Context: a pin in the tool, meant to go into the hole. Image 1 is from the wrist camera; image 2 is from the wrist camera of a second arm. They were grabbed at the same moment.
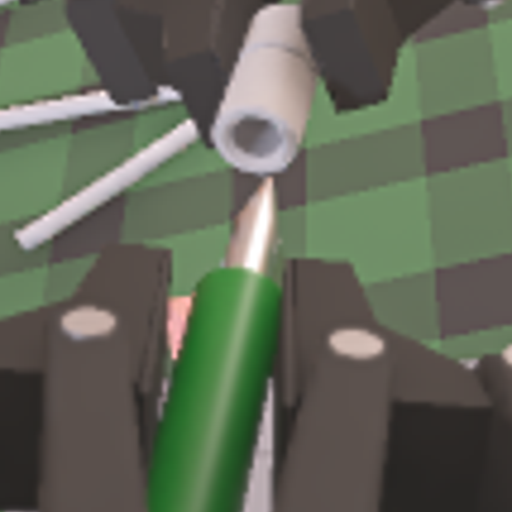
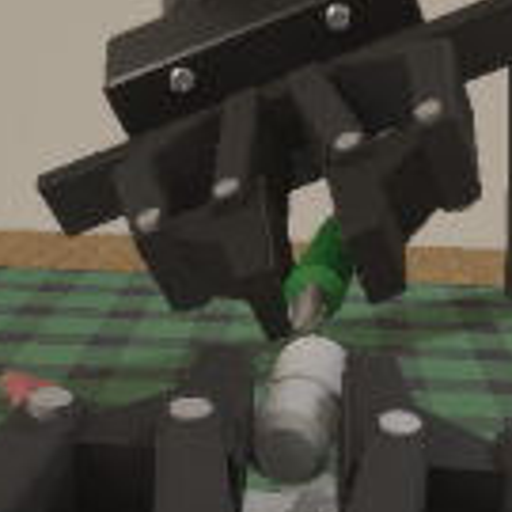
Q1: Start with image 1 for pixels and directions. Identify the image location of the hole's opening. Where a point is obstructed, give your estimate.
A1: x=255, y=142

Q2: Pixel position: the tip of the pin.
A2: x=269, y=179

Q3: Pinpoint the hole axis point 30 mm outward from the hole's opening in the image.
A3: x=197, y=318

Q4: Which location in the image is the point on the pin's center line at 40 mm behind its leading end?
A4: x=198, y=474

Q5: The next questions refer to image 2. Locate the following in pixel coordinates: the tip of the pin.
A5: x=296, y=329

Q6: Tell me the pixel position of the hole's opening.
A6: x=315, y=369

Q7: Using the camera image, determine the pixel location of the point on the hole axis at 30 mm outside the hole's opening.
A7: x=343, y=291

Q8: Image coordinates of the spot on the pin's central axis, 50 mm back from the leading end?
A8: x=339, y=243

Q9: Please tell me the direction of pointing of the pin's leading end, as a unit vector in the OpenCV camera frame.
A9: [-0.13, 0.30, -0.95]

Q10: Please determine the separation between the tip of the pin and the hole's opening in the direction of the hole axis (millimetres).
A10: 9.8 mm

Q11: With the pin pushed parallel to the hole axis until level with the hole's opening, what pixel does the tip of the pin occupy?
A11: x=284, y=357

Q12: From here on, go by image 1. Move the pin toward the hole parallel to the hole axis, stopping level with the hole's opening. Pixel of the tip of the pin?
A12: x=285, y=126

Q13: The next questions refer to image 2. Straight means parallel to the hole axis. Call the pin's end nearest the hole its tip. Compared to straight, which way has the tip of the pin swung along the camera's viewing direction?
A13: Toward the camera

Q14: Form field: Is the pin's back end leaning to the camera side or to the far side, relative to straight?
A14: The back end leans 4° to the far side.

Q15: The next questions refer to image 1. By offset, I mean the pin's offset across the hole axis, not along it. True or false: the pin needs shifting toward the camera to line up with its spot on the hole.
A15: False
